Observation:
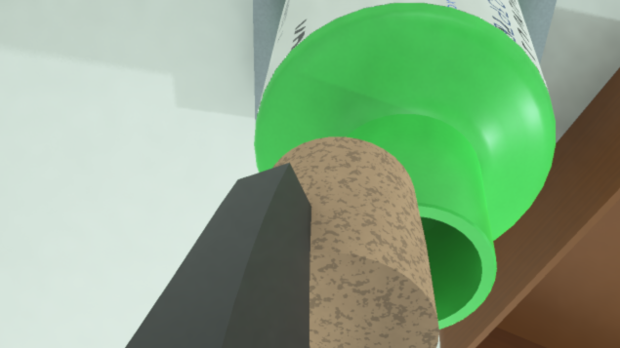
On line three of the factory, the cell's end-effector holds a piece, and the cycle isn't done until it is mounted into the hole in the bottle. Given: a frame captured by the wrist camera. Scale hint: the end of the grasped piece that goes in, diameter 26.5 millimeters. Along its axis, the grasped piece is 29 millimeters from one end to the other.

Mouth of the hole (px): [406, 275]
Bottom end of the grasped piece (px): [339, 202]
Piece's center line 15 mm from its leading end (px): [334, 264]
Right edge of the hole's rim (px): [481, 275]
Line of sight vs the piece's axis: 36.6 deg
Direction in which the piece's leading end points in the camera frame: [0.05, -0.68, 0.74]
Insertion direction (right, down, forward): [0.05, -0.68, 0.74]
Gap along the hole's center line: 6 mm
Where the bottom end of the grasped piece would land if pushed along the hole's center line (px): [341, 179]
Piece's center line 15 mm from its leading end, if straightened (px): [334, 264]
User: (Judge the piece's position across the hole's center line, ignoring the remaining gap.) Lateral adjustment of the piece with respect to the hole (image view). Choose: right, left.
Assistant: Right
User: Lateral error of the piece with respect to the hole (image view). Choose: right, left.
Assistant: Left
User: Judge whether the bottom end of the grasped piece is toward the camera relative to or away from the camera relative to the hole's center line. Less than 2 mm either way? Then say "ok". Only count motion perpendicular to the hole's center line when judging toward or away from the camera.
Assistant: Toward
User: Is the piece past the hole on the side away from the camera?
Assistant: No
